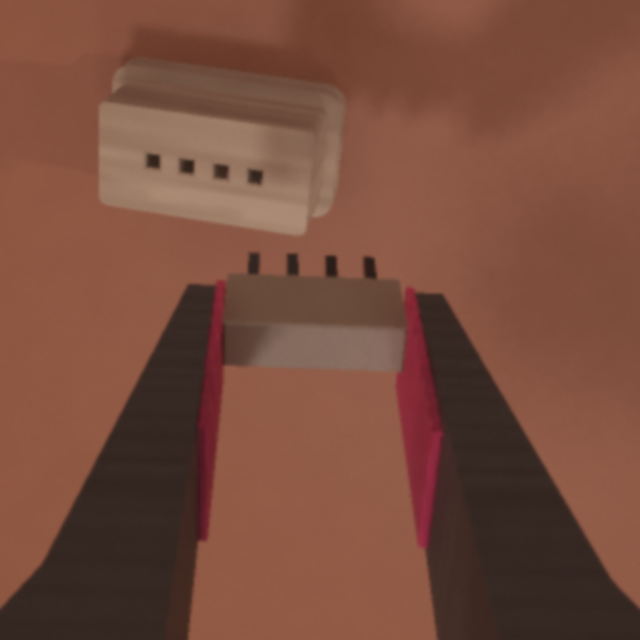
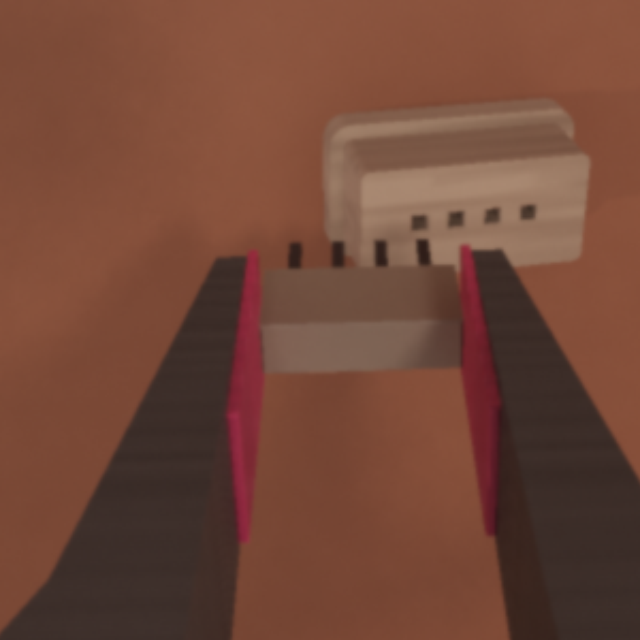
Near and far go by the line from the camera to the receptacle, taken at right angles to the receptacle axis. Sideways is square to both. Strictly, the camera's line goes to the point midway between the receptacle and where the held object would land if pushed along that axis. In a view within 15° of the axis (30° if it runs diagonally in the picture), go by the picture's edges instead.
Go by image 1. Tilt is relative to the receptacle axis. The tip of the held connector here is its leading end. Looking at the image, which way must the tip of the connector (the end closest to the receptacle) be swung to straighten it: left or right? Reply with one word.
right
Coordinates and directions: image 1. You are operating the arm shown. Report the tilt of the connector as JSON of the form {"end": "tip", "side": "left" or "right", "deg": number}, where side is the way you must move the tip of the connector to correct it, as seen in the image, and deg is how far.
{"end": "tip", "side": "right", "deg": 11}
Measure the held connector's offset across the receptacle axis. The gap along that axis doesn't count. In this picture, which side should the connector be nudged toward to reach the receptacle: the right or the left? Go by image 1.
It should be nudged toward the left.
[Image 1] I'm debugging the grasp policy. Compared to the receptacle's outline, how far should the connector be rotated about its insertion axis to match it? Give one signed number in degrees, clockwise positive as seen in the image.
2°
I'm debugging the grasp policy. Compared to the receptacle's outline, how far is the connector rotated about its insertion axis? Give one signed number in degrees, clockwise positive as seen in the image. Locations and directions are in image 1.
-2°
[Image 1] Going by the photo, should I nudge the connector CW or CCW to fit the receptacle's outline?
Nudge it 2° CW.
